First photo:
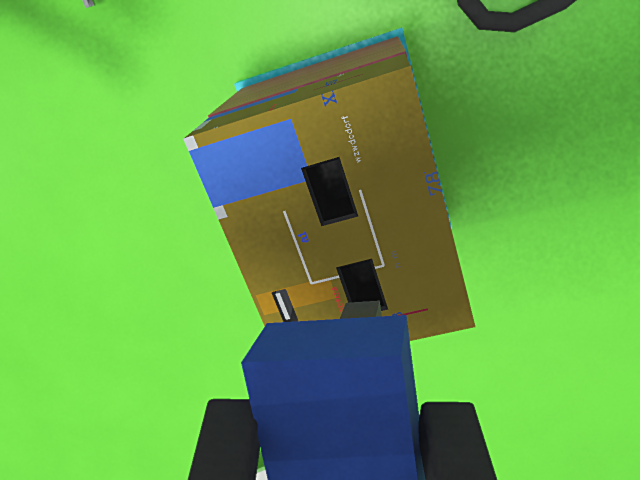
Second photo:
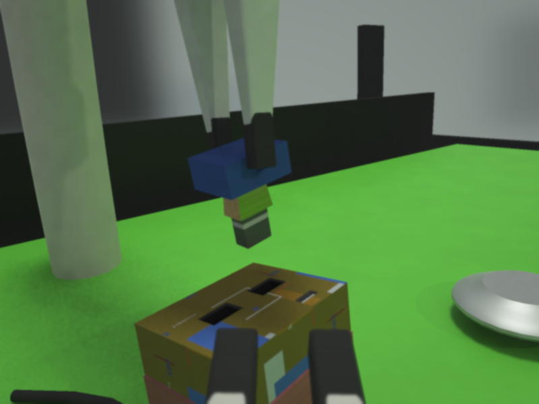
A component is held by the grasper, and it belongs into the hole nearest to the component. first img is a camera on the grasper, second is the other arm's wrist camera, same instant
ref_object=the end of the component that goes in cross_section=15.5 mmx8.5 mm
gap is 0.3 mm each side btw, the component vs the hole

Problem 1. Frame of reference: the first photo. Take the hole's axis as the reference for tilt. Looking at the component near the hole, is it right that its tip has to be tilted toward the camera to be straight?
Yes
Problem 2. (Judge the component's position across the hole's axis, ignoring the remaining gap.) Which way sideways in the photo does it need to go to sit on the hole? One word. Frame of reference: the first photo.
left
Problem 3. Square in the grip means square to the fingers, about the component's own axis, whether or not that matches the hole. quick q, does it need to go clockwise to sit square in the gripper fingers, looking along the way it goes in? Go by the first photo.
yes
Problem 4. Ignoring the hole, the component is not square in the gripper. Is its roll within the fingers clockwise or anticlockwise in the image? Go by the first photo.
Anticlockwise
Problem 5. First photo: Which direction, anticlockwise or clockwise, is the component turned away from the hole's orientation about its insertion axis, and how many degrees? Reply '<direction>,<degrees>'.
clockwise,8
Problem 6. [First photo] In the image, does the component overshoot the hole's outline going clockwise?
Yes.
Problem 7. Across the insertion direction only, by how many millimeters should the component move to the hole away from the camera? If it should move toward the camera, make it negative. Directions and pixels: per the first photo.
+2.8 mm
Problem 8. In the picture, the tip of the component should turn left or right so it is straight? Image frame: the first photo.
left
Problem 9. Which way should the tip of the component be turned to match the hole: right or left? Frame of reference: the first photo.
Left
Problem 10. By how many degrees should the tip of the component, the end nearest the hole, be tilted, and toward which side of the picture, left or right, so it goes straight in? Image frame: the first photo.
7° to the left
